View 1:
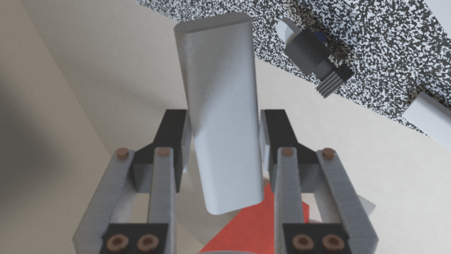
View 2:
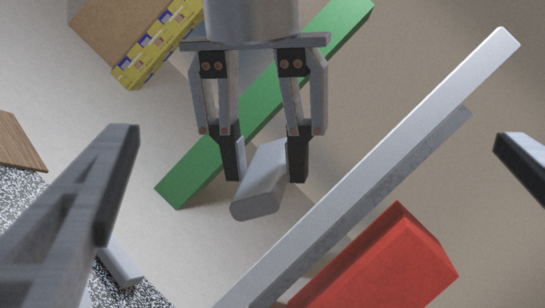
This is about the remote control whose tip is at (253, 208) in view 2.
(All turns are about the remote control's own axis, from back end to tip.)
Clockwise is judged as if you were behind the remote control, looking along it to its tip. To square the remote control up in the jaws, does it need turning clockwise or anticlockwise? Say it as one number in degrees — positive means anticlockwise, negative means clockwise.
16
